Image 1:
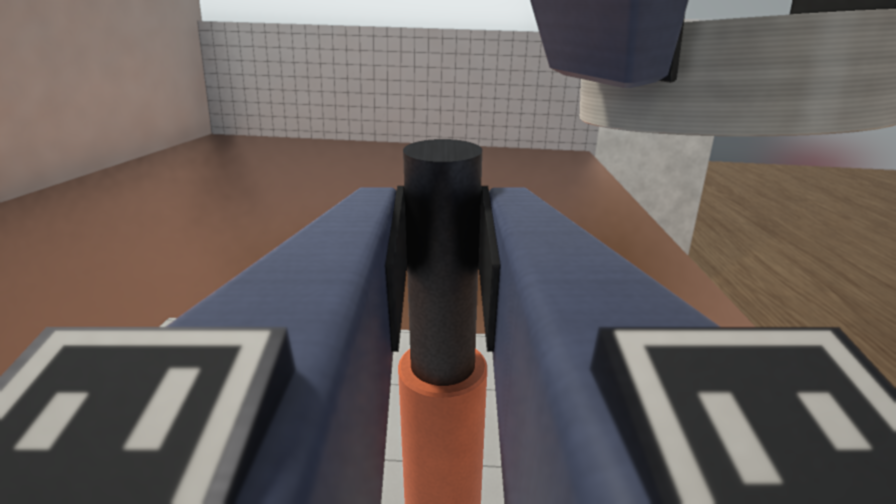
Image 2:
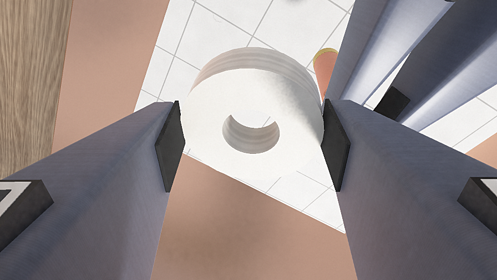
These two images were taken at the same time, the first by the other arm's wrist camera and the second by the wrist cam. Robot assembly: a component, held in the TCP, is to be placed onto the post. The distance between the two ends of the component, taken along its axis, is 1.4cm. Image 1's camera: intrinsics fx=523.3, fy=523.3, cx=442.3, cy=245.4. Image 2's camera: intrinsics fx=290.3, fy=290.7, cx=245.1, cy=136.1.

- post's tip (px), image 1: x=442, y=149
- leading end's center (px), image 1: x=723, y=115
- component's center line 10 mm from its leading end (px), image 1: x=731, y=51
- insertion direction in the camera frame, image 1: [0.00, 0.89, 0.45]
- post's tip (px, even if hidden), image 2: x=359, y=149
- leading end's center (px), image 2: x=254, y=107
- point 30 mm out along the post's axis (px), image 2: x=380, y=205
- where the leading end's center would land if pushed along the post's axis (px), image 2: x=255, y=100
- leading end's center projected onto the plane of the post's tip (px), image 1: x=715, y=148

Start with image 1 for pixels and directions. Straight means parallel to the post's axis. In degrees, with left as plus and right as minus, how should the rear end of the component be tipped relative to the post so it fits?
-4°

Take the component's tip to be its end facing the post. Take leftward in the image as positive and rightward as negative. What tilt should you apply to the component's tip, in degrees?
4°

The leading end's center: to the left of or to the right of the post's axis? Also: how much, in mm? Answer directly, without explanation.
44.8 mm right

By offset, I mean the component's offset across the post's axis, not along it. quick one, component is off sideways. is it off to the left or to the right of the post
to the right

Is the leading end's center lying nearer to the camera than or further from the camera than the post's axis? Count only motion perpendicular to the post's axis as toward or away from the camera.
further

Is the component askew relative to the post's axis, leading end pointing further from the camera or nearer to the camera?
nearer
